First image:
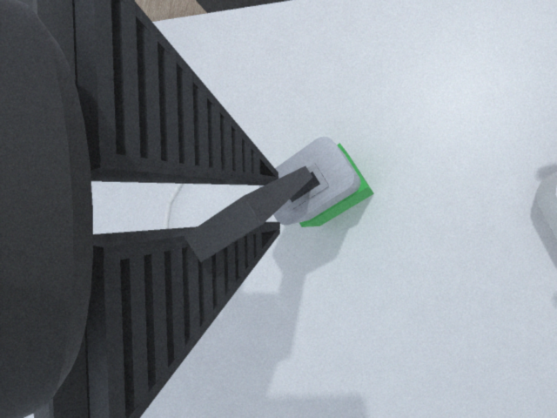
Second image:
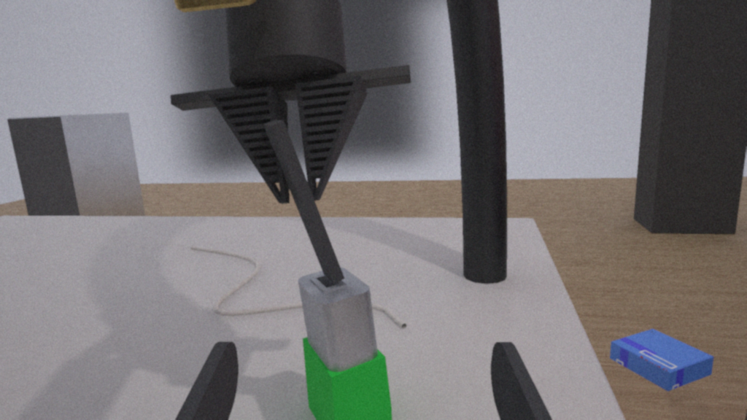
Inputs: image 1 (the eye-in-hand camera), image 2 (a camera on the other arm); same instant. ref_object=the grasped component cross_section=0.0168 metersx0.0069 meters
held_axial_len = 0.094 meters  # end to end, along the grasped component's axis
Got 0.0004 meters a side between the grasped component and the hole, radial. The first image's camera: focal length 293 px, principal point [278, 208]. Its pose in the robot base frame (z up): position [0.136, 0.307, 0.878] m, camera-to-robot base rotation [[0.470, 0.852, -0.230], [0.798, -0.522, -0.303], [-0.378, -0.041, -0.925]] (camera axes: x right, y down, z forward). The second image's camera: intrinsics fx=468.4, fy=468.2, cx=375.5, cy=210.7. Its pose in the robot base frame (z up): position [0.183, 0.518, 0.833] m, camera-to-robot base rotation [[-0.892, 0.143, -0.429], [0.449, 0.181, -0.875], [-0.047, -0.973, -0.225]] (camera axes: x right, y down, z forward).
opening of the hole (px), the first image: [302, 187]
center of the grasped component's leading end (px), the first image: [295, 180]
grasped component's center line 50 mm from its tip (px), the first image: [271, 196]
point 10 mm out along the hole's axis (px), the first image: [296, 186]
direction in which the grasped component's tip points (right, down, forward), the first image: [0.22, -0.21, 0.95]
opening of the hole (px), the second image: [327, 280]
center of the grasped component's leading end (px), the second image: [334, 276]
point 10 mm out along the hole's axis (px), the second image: [325, 264]
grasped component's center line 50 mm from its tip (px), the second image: [303, 199]
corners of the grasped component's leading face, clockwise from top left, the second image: [324, 274], [334, 269], [344, 278], [334, 284]
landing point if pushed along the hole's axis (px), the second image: [334, 278]
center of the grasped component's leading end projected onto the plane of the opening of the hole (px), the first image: [296, 180]
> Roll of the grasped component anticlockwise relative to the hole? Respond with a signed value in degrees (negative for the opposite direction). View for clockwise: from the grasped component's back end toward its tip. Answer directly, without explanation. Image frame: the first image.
-1
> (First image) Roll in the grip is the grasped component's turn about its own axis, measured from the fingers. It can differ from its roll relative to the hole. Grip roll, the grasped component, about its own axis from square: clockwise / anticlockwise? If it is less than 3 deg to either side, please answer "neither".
anticlockwise
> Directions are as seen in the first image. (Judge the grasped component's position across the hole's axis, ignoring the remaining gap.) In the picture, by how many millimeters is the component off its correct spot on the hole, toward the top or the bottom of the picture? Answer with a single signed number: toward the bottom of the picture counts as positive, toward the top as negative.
-2.7 mm
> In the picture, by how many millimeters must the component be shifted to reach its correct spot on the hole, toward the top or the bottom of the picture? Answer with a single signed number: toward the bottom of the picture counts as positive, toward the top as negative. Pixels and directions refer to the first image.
+2.7 mm
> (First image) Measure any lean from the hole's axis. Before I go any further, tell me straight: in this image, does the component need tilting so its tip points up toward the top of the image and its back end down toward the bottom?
No
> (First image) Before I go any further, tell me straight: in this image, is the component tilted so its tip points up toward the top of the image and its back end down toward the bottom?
Yes
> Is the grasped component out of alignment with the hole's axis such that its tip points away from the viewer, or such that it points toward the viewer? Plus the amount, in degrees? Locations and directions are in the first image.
away, 9 deg
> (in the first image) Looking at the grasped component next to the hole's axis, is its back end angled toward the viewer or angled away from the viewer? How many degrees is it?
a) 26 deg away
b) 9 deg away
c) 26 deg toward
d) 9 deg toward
d
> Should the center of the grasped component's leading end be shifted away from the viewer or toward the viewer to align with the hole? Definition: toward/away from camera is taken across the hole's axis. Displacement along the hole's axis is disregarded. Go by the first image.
toward
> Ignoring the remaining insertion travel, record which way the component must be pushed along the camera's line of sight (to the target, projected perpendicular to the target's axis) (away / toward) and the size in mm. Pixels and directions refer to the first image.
Toward, 4.0 mm
